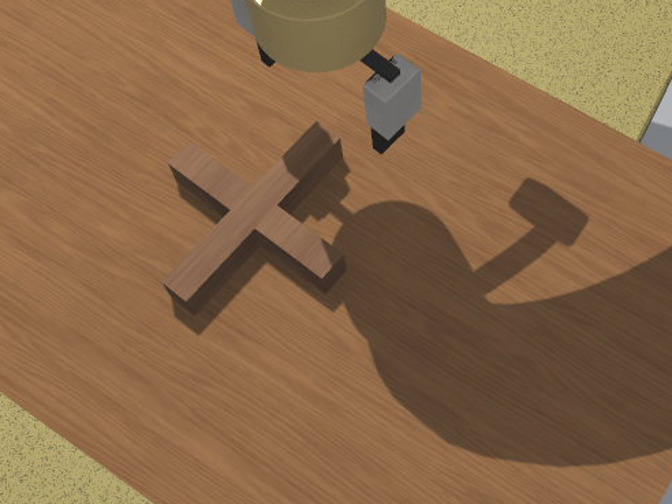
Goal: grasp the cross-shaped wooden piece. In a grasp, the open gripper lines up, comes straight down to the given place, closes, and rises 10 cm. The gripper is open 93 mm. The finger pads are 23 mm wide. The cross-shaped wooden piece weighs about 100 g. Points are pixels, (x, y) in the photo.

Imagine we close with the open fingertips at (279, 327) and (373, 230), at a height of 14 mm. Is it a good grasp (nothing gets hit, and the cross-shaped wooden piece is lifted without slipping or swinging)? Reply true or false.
true
